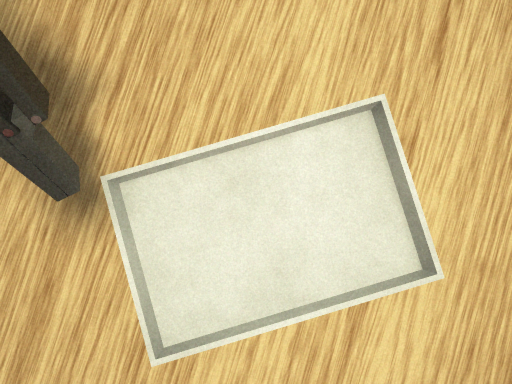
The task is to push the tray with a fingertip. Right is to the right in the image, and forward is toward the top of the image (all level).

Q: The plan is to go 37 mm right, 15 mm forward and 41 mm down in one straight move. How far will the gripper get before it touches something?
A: About 43 mm
